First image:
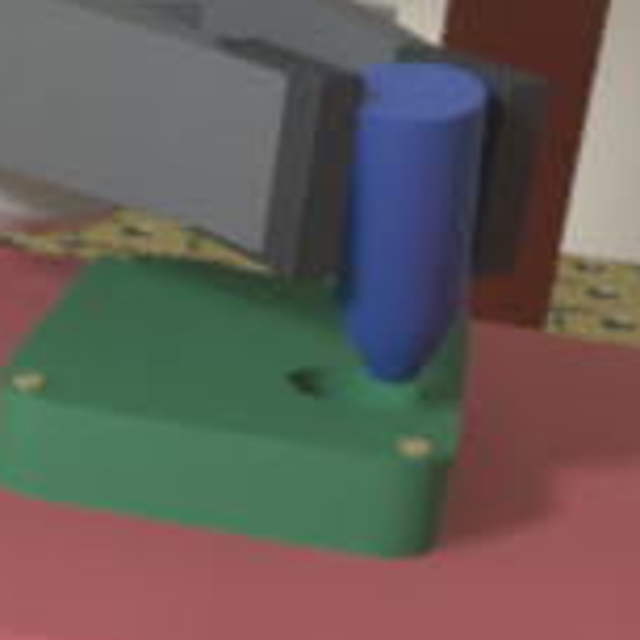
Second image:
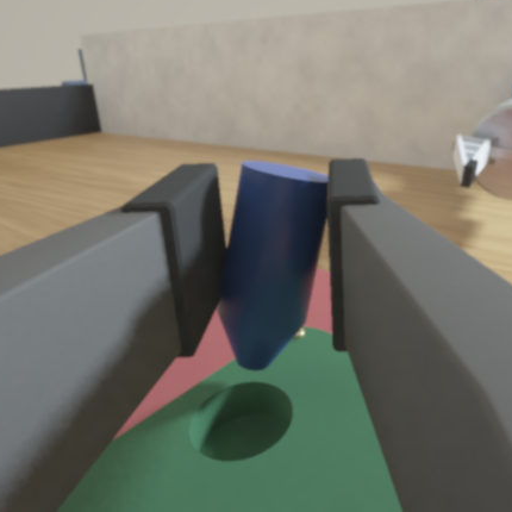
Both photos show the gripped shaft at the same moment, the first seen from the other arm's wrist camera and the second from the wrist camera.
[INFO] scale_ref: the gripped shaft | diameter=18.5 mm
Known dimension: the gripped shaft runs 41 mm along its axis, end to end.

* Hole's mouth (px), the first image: (354, 387)
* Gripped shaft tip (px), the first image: (394, 371)
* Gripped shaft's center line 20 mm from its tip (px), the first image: (403, 239)
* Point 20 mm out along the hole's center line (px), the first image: (378, 249)
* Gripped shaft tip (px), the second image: (253, 360)
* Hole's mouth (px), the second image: (242, 417)
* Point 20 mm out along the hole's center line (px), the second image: (232, 327)
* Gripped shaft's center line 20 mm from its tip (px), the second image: (270, 271)
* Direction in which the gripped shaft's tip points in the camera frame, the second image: [-0.20, 0.97, 0.14]
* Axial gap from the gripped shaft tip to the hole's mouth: 5 mm
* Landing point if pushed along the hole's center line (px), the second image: (255, 382)
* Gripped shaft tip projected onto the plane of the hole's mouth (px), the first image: (387, 408)
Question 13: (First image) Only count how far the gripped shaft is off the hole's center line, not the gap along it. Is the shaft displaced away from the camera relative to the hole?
No
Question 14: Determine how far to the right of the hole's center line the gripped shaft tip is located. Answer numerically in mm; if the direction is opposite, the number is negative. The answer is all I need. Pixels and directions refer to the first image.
5
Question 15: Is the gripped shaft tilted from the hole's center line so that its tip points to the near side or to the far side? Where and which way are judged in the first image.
Far side
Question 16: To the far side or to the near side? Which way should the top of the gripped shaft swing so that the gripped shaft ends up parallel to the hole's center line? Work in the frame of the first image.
Far side
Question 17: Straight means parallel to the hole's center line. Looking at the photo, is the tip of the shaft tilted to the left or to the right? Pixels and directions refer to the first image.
To the right.
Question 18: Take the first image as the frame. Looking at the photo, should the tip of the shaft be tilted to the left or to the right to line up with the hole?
To the left.
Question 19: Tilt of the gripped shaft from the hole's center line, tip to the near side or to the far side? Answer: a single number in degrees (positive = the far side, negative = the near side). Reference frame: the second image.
-5
